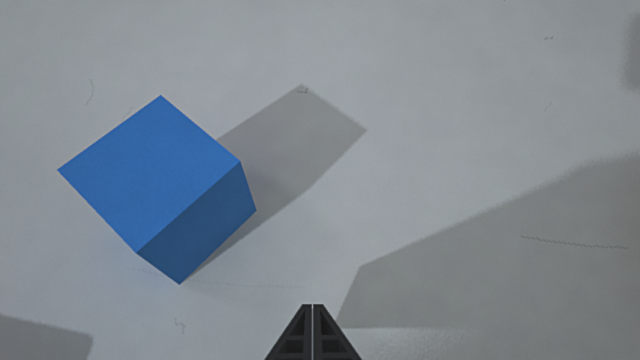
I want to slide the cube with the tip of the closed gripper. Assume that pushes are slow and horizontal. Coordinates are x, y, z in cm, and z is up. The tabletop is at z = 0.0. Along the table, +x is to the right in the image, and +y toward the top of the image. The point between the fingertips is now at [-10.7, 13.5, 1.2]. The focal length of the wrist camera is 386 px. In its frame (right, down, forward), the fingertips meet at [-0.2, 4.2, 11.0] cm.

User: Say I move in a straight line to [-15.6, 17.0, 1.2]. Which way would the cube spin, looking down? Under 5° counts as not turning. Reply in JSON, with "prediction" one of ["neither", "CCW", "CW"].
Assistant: {"prediction": "CW"}
